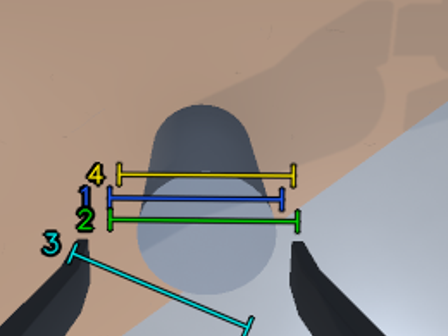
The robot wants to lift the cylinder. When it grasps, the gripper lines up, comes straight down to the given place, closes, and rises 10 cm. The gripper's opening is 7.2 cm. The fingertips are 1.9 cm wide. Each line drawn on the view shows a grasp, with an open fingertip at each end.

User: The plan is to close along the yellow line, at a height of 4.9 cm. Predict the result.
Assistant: It's held firmly, and lifts cleanly.
